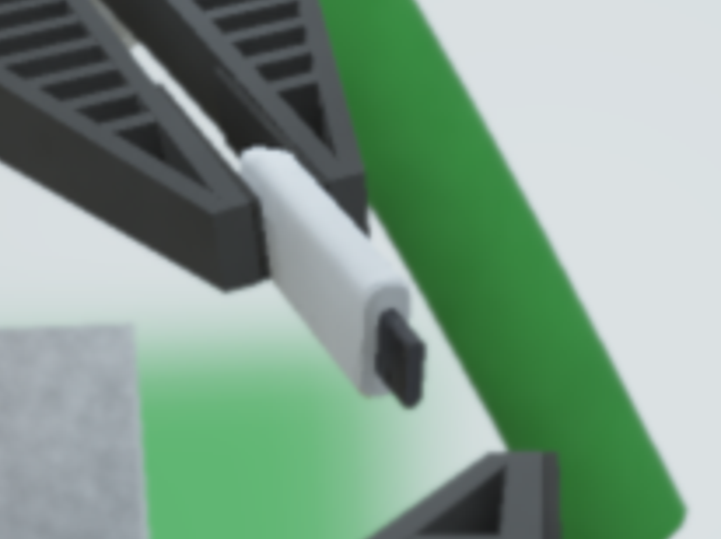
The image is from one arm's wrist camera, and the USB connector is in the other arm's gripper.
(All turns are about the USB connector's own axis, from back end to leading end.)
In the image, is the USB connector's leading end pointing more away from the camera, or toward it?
toward
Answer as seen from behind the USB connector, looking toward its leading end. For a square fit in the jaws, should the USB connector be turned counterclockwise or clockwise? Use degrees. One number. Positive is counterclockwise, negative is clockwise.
-8
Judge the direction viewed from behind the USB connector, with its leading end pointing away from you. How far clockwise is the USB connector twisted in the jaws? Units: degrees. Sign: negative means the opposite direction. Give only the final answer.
-8
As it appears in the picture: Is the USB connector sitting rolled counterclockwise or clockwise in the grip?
clockwise
